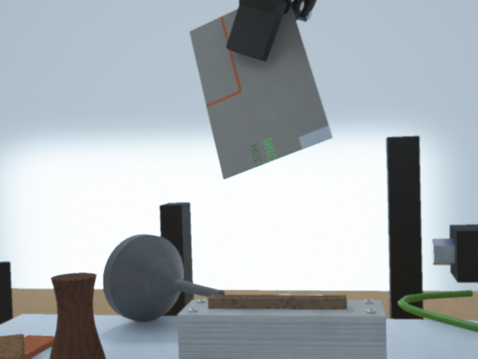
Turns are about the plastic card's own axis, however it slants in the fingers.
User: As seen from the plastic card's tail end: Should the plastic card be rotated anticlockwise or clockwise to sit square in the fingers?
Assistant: clockwise
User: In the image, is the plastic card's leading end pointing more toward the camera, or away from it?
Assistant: toward
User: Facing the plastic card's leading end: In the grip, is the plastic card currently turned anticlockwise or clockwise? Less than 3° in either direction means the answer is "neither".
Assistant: neither
